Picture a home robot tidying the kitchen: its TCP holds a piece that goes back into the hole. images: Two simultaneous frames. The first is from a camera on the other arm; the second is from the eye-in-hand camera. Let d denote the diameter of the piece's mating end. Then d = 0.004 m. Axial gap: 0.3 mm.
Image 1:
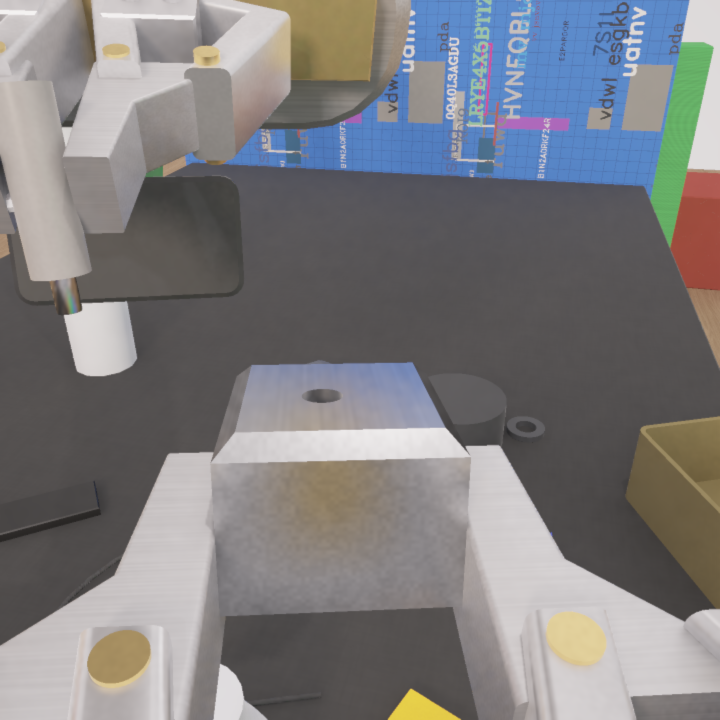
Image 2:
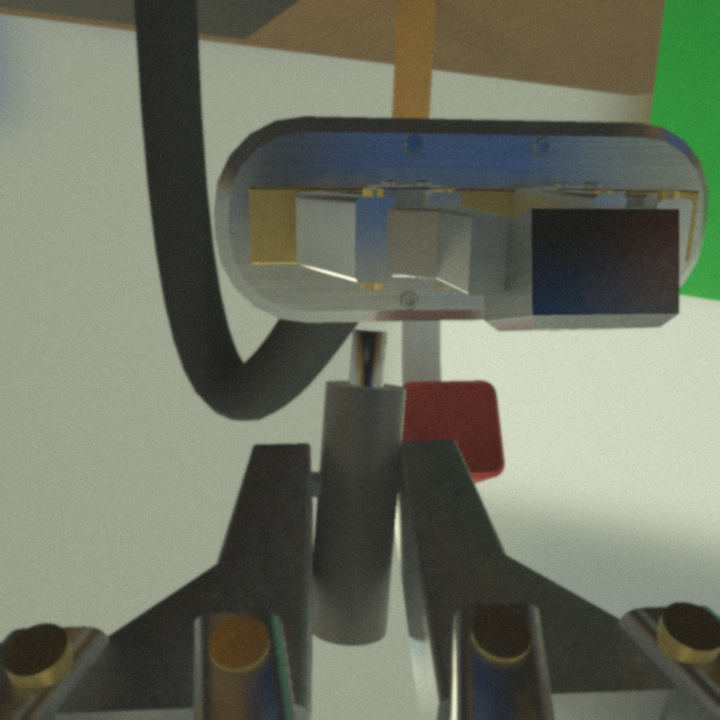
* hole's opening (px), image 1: (322, 395)
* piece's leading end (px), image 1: (70, 312)
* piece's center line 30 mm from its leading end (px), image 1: (25, 117)
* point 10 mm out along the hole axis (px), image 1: (321, 306)
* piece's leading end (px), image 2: (369, 330)
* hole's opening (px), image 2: (562, 330)
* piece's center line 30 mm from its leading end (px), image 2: (350, 588)
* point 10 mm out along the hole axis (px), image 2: (562, 385)
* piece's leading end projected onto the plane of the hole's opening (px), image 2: (369, 327)
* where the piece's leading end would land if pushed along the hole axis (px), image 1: (70, 314)
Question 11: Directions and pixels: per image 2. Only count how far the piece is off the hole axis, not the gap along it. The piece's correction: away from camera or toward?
Away from the camera.
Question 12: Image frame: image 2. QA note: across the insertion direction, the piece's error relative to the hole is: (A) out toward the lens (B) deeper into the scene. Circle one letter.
A
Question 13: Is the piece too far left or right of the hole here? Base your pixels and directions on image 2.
left
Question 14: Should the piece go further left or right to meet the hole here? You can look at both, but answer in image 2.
right
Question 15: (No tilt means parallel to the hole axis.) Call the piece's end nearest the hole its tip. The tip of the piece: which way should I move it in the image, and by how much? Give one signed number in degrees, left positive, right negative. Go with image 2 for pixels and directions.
5°
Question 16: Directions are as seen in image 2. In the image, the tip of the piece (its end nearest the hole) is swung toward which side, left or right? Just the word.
right
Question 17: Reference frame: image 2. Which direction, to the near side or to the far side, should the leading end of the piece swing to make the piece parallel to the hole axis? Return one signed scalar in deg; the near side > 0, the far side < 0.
-1
